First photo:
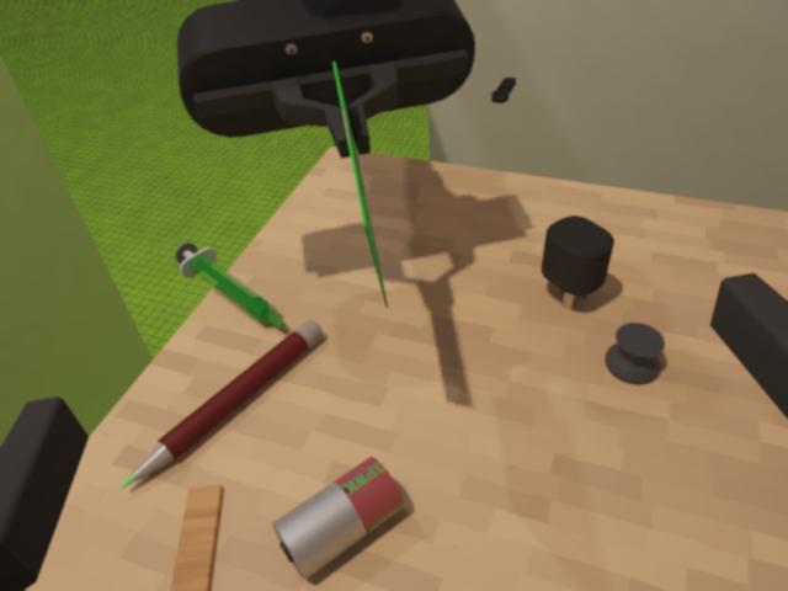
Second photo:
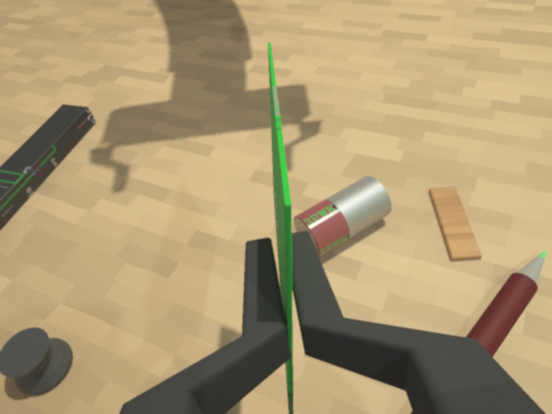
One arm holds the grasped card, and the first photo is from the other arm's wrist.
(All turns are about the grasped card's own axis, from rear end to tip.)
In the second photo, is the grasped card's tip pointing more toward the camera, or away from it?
away
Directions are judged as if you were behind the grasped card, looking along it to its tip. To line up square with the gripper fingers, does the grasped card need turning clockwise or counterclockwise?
counterclockwise
